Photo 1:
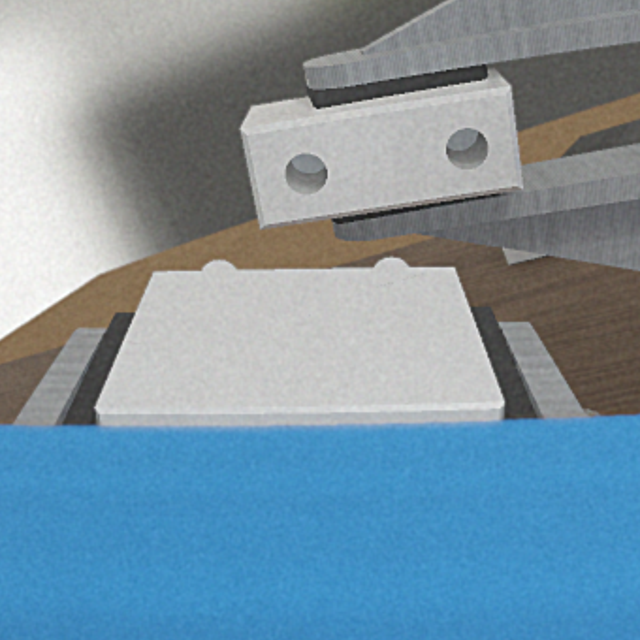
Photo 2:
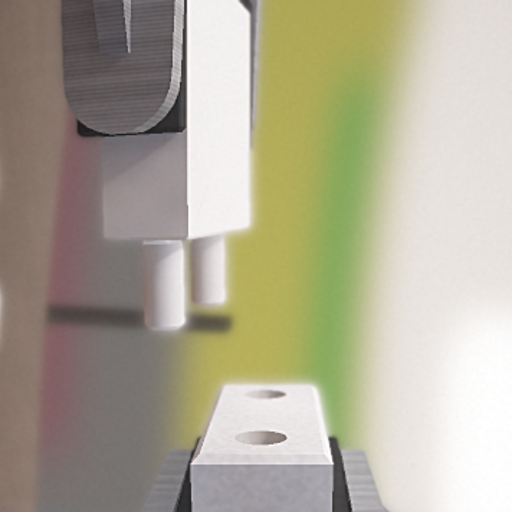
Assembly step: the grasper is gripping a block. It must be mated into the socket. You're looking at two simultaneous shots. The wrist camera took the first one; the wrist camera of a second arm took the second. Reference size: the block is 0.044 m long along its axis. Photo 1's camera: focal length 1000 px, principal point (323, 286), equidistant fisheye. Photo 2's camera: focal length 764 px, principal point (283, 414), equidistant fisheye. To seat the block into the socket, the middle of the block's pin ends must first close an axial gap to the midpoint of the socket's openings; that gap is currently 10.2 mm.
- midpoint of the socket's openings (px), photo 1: (386, 161)
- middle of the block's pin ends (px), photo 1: (305, 276)
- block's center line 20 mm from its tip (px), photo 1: (303, 343)
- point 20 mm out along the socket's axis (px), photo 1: (393, 205)
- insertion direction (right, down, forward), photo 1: [0.03, -0.36, 0.93]
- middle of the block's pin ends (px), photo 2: (188, 315)
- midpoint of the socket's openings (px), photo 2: (263, 413)
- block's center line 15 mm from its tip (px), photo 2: (186, 200)
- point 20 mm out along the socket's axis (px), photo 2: (262, 241)
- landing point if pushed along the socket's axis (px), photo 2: (190, 392)
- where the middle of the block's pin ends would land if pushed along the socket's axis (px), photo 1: (308, 248)
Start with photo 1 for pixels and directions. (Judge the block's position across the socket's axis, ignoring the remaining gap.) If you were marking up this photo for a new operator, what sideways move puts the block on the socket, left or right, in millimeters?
Right, 9.9 mm
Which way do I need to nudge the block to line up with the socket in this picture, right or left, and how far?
Right, 9.9 mm
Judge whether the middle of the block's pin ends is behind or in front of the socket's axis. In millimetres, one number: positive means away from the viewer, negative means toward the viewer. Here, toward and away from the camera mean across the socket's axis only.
11.9
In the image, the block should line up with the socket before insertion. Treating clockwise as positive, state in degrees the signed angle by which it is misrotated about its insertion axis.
+9°
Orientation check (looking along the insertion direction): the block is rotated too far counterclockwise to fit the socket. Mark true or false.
False
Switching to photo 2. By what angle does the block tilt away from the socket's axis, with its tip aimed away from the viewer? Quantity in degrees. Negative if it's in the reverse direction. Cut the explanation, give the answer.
2
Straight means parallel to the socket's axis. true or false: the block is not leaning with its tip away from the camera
false
